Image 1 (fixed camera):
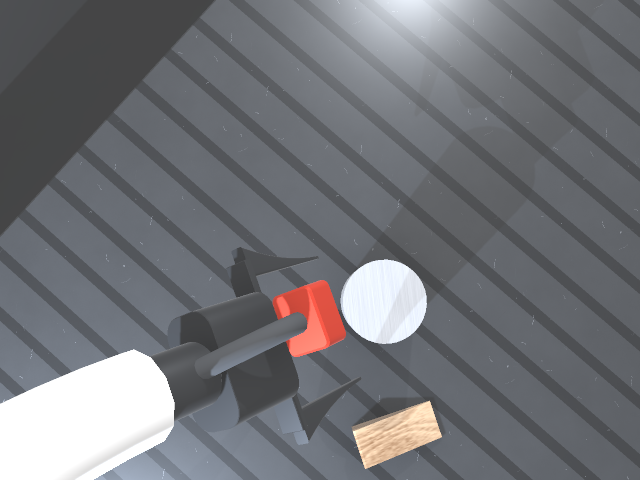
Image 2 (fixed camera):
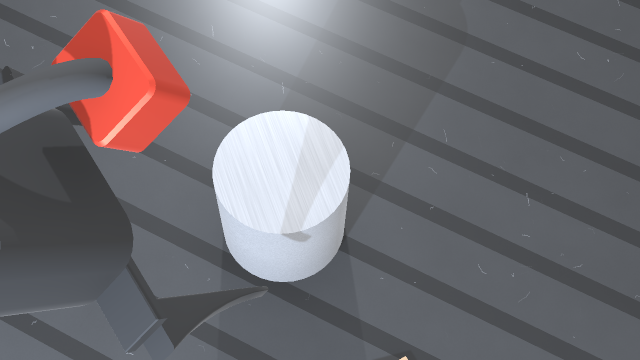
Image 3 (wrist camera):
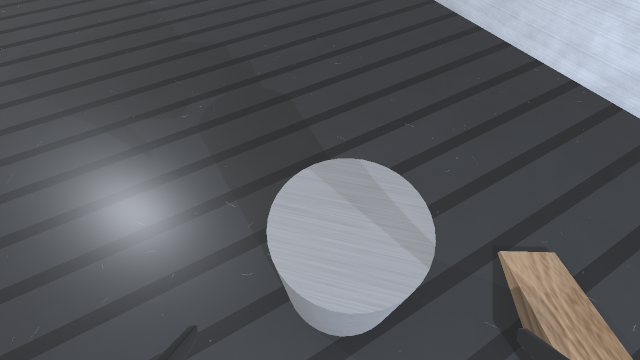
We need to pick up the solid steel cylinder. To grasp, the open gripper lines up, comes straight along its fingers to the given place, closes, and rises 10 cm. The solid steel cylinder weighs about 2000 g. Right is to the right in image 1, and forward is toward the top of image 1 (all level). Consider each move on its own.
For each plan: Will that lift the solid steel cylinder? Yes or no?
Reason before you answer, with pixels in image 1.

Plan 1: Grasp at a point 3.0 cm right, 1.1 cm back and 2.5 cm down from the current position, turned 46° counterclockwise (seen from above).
Open fingertips: (319, 304) and (428, 355)
Their height above the table: 4.9 cm
Way in: clear.
The fingers overlap it by 1.7 cm from their tips.
They meet a corner or a slope.
That's too steep for friction to hold.
Answer: No

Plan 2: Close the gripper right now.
Open fingertips: (317, 259) and (358, 377)
Their height above the table: 7.4 cm
Way in: clear.
Between the pads: nothing. They close 0.8 cm short of it.
Answer: No
